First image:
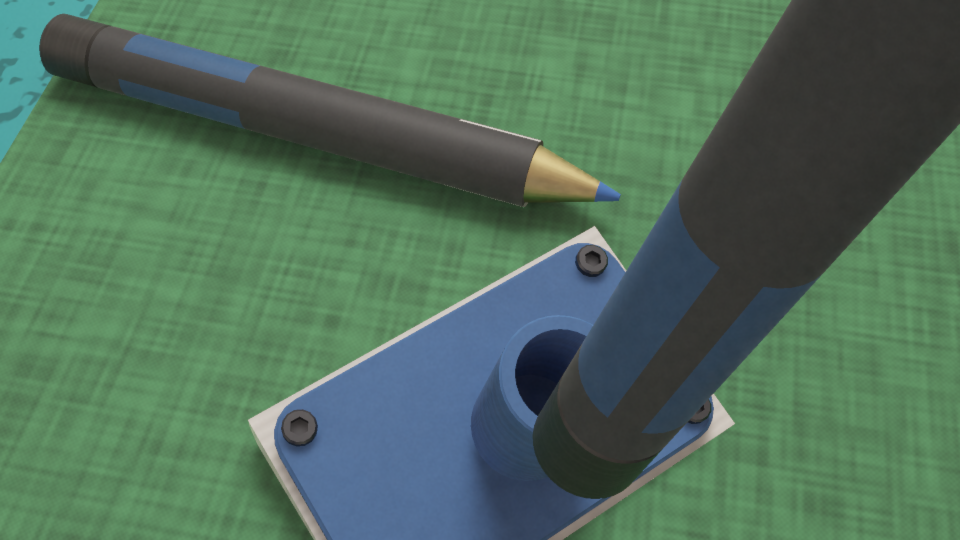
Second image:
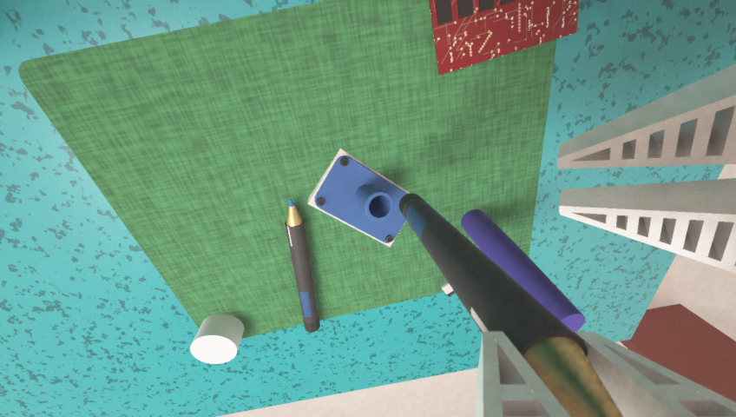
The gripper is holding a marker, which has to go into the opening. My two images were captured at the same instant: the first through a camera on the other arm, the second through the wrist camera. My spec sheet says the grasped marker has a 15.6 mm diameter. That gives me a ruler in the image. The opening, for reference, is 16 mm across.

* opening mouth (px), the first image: [564, 376]
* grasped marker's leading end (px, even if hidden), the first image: [585, 447]
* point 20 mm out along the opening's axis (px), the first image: [595, 337]
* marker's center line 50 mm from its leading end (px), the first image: [735, 246]
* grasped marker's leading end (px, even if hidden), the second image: [410, 204]
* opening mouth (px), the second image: [379, 206]
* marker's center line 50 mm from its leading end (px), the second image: [434, 232]
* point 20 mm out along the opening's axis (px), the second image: [389, 214]
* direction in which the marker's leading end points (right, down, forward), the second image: [-0.07, -0.27, 0.96]
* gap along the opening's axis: 18.4 mm
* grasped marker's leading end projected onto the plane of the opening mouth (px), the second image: [399, 198]
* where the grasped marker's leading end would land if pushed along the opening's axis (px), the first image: [557, 472]
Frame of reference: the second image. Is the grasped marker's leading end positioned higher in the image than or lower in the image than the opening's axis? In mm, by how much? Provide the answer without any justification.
higher, 4.9 mm
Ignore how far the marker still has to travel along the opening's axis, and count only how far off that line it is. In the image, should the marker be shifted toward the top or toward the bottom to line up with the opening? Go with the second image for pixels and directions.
Toward the bottom
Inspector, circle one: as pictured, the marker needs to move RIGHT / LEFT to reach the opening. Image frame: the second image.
Left
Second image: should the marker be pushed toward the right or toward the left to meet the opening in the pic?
toward the left
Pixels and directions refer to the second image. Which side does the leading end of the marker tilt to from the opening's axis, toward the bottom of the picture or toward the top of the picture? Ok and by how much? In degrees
up, 1°
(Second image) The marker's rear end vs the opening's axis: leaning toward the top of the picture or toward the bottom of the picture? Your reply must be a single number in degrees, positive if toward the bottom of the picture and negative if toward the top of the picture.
1
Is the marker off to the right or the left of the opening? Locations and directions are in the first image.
It's off to the left.
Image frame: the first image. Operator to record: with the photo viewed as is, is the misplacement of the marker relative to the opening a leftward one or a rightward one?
Leftward
